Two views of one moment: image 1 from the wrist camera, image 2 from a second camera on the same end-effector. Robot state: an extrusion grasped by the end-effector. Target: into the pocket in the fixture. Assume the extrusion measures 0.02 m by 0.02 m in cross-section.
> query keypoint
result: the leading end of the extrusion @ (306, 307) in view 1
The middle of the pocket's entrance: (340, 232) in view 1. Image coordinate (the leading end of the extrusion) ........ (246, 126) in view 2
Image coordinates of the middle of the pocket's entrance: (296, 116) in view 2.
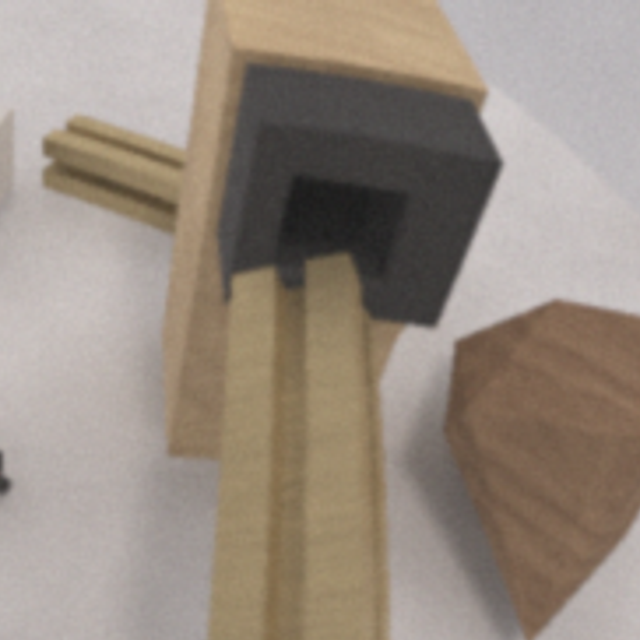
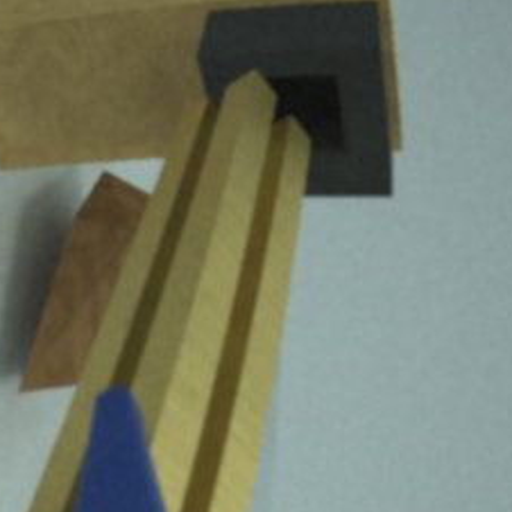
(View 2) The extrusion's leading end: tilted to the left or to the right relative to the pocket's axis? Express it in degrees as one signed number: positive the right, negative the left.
1

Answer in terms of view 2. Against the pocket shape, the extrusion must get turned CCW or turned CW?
CW

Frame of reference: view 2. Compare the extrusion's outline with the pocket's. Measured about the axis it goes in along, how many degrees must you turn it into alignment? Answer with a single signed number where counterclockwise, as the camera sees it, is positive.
-28 degrees

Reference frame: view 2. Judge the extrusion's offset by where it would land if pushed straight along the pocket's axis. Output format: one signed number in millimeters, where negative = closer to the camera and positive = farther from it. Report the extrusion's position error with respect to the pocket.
-2.6

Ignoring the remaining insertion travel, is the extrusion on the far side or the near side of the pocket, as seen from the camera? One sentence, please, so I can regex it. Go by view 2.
It is on the near side.

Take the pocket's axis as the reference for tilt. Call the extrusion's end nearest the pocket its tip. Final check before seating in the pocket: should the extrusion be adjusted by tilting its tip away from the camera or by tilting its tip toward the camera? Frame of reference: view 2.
It should be adjusted by tilting its tip 6° toward the camera.

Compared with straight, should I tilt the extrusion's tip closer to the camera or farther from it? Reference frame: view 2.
Closer to the camera.

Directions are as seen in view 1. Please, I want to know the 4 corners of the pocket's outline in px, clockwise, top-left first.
(293, 178), (411, 196), (382, 282), (272, 268)

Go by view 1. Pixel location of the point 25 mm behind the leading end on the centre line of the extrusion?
(307, 406)

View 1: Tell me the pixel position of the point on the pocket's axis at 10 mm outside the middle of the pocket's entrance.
(348, 266)

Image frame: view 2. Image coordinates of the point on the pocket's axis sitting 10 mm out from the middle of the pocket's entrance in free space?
(293, 141)

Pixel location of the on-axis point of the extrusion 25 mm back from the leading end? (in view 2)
(231, 186)

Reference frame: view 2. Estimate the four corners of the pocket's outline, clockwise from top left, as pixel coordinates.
(244, 81), (336, 76), (345, 152), (259, 154)

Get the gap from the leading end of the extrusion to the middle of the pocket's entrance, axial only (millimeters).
11.0

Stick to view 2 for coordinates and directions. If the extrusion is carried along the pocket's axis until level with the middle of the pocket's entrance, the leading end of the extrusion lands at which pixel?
(251, 99)

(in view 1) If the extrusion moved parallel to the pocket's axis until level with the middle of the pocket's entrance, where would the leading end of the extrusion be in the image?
(299, 269)

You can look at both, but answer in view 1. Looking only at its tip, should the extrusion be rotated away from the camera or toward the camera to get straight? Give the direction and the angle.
Toward the camera, 3°

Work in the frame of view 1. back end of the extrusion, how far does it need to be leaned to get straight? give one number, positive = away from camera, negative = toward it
+3°

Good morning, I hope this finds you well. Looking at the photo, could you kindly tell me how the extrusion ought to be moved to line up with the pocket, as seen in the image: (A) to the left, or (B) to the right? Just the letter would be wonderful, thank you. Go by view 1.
B

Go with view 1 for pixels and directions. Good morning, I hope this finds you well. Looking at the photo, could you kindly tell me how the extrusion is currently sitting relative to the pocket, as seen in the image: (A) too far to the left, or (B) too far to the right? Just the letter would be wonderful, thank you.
A
